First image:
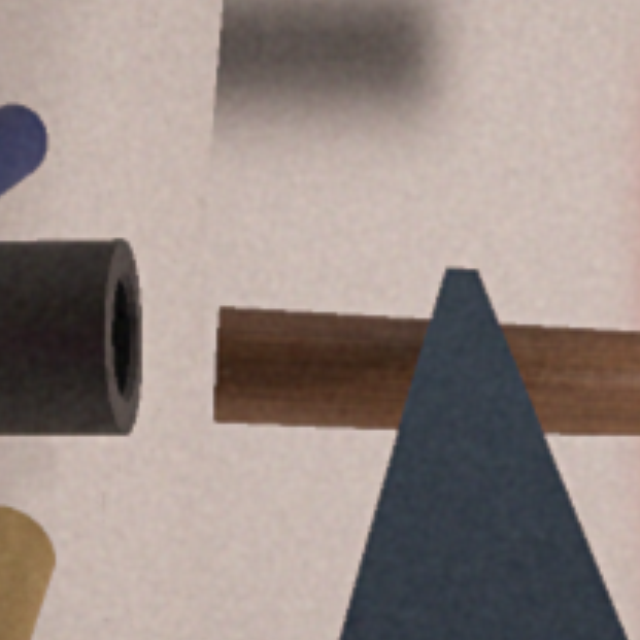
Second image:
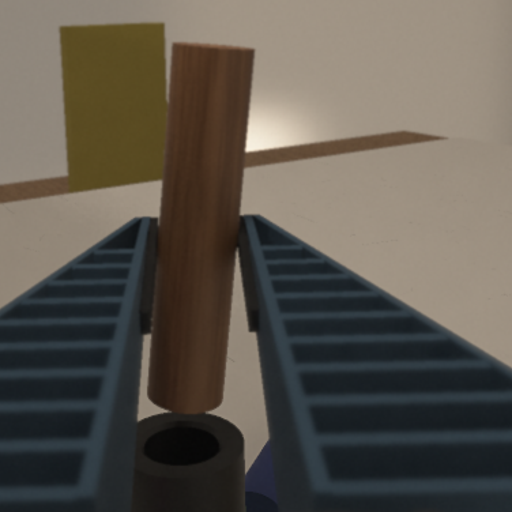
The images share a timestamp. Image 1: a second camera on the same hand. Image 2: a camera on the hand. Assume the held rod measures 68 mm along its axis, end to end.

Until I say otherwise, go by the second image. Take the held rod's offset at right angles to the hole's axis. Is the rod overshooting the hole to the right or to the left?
right
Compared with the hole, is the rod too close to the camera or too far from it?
Too close
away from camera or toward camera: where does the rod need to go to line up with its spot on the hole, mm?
away from camera, 4.0 mm
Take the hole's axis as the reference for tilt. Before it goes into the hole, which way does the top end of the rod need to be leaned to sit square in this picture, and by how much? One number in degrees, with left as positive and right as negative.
6°
